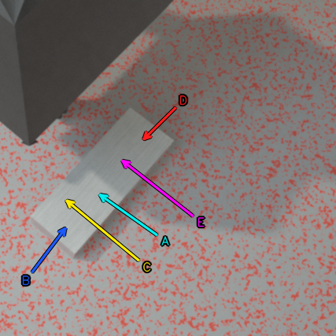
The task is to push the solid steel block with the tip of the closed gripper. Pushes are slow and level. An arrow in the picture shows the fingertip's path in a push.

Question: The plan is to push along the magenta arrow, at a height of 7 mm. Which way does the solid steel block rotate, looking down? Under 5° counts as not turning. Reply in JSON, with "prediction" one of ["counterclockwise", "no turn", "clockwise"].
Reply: {"prediction": "counterclockwise"}
